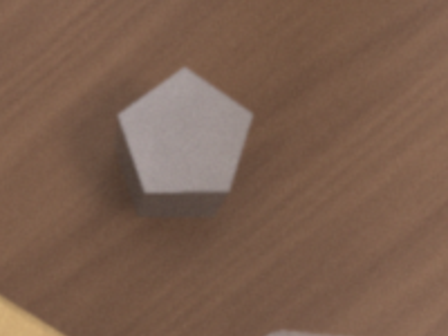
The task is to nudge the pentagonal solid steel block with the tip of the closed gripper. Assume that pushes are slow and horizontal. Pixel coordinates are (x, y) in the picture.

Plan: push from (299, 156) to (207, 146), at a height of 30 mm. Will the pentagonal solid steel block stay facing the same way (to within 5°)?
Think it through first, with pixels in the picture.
In the picture, it goes mostly left.
The center of mass is at (180, 151). Projected to the push's height, it's at (183, 142).
The push's line passes through the center of mass.
Pushing left, through the center of mass, slides it with almost no turn.
Answer: Yes.
